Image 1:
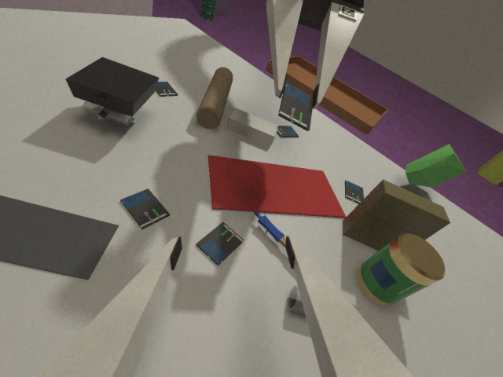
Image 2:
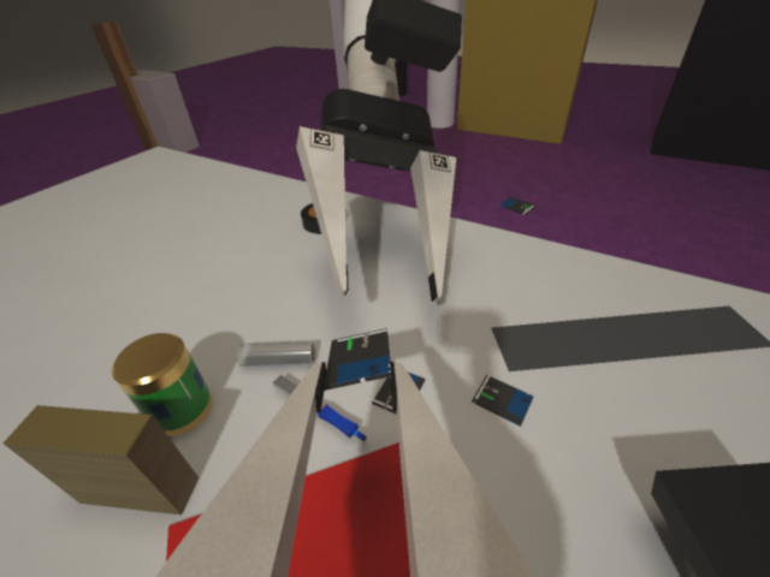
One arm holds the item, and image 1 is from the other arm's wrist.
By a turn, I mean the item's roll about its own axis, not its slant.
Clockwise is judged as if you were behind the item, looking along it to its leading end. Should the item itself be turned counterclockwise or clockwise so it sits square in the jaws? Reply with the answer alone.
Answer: clockwise
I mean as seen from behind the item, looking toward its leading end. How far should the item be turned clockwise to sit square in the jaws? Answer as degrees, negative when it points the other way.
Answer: 14
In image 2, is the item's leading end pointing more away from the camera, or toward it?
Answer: away
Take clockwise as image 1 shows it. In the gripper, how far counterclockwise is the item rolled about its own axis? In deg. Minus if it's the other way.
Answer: -14
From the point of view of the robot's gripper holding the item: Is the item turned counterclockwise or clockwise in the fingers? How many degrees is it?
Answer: counterclockwise, 14 degrees
